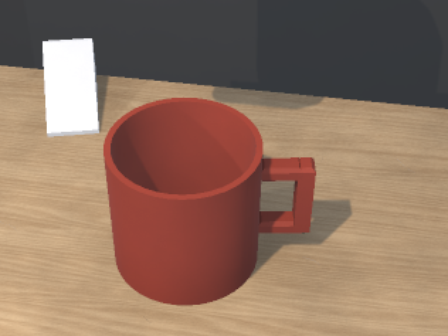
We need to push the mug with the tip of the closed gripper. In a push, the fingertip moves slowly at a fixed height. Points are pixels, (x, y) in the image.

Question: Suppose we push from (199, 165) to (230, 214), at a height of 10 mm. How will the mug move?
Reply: It slides, and turns clockwise by about 20° (seen from above).
